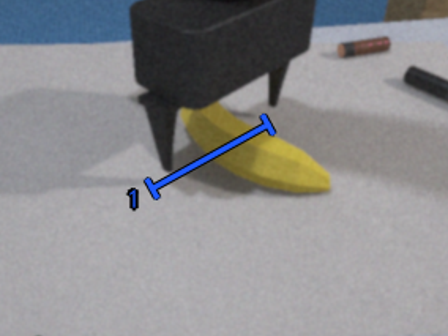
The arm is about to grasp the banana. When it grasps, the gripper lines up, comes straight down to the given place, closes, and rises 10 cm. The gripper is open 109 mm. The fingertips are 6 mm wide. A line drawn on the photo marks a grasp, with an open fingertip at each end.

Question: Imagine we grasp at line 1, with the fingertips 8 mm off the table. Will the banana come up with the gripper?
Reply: Yes.
